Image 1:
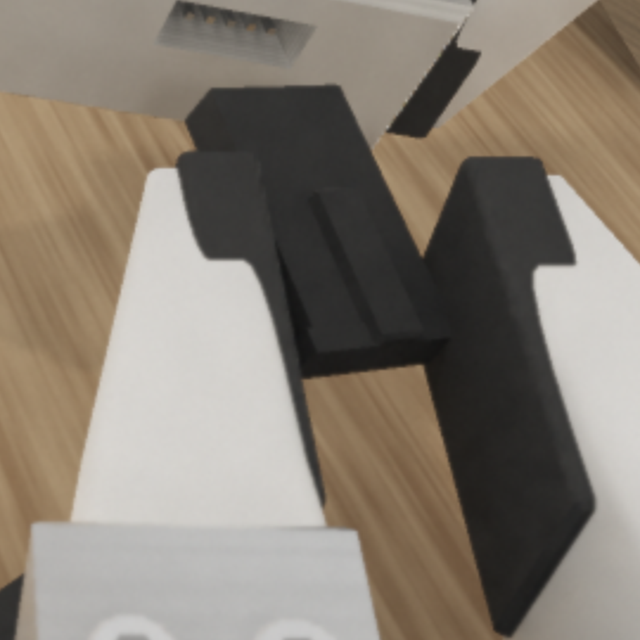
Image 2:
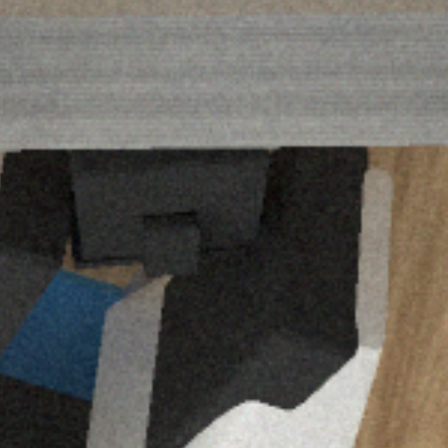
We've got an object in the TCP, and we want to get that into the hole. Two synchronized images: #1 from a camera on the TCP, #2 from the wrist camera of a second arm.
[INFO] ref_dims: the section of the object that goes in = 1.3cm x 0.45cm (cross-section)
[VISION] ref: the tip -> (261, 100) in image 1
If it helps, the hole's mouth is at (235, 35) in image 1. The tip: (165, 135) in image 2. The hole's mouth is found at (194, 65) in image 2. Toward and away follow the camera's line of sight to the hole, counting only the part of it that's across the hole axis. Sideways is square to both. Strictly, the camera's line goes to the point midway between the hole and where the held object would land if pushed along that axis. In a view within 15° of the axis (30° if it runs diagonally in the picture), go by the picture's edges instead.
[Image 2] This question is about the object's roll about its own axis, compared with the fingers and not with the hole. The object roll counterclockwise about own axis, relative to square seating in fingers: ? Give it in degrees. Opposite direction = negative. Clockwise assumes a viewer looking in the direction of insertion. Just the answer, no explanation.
-19
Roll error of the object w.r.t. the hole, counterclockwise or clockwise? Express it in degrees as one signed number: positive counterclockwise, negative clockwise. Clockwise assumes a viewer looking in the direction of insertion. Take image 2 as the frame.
0
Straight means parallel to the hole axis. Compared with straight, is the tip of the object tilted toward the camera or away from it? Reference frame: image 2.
The tip is tilted 17° toward the camera.
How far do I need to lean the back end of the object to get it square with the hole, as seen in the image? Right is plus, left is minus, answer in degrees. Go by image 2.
-6°
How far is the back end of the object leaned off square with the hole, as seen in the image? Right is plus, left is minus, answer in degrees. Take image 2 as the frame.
6°
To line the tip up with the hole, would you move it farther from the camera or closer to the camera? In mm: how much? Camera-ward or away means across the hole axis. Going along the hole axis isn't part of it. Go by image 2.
Farther, 0.2 mm
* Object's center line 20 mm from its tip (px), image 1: (356, 313)
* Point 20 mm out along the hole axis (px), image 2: (132, 213)
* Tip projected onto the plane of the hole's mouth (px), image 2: (193, 68)
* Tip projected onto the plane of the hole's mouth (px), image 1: (235, 33)
